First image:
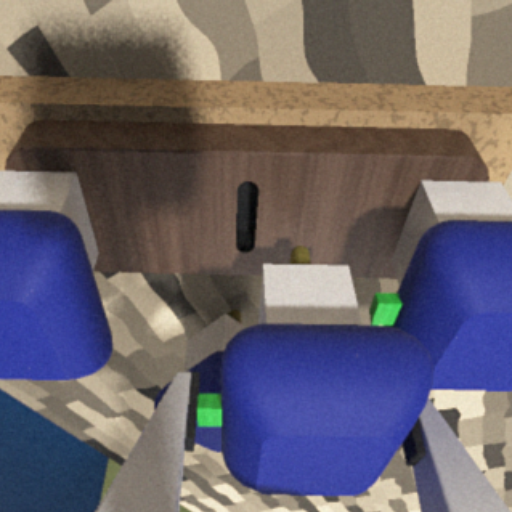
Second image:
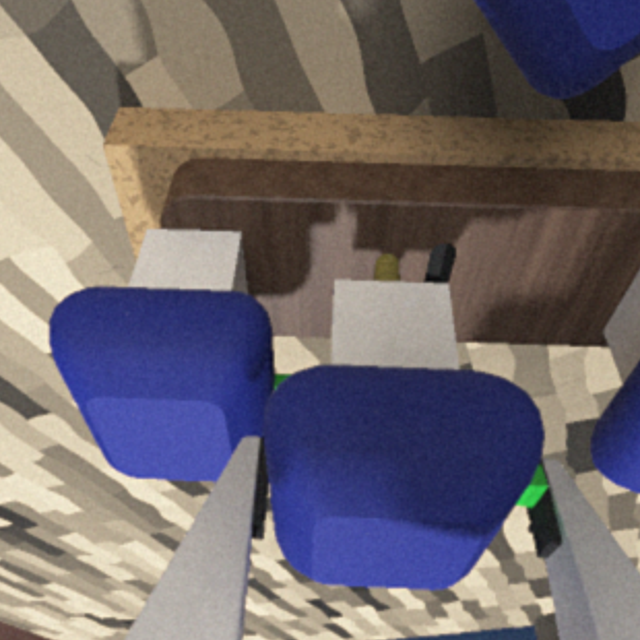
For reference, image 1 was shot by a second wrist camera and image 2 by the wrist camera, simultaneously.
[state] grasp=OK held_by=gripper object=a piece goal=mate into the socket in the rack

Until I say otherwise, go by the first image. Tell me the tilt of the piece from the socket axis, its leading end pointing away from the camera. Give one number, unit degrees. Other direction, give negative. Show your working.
Leading end at (295, 276)
50 mm back along its center line: (310, 401)
If it were straight, that would be at (307, 403)
The difference has a component of 2.0 px toward the camera
At about 2.07 px/mm, that's 2.0 / 2.07 = 1.0 mm
Its rear end leans asin(1.0 / 50) = 1° that way, so its leading end points away from the camera
So: 1

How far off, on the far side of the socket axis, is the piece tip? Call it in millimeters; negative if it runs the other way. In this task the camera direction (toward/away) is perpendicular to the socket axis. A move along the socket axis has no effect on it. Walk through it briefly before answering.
The first image: leading end at (295, 276), socket at (246, 219)
The second image: leading end at (382, 294), socket at (435, 285)
Let g be the gap along the axis, d the offset away from the first image's camera, and s the offset to the right in the first image
s ≈ 15.2 mm
In the first image it looks 18.0 mm out along the axis: 0.56 g + 0.83 d - 0.07 s = 18.0
In the second image it looks -0.3 mm out along the axis: 0.65 g - 0.75 d - 0.12 s = -0.3
Solving: g = 16.2 mm, d = 12.0 mm
So: 12.0

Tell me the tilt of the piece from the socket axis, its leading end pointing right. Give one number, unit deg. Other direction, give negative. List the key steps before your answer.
Leading end at (295, 276)
50 mm back along its center line: (310, 401)
If it were straight, that would be at (307, 403)
The difference has a component of 2.6 px right
At about 3.83 px/mm, that's 2.6 / 3.83 = 0.7 mm
Its rear end leans asin(0.7 / 50) = 1° that way, so its leading end points left
So: -1

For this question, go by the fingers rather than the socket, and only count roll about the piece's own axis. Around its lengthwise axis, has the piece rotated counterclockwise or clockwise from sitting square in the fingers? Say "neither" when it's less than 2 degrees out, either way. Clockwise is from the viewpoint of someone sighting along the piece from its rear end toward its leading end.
counterclockwise

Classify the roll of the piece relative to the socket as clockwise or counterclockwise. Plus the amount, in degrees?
0 degrees
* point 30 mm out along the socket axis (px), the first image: (246, 280)
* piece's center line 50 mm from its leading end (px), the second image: (387, 466)
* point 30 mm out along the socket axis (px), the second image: (446, 364)
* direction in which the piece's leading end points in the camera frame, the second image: [0.05, -0.84, 0.54]
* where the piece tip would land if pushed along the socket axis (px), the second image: (379, 253)
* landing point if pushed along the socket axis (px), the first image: (292, 245)
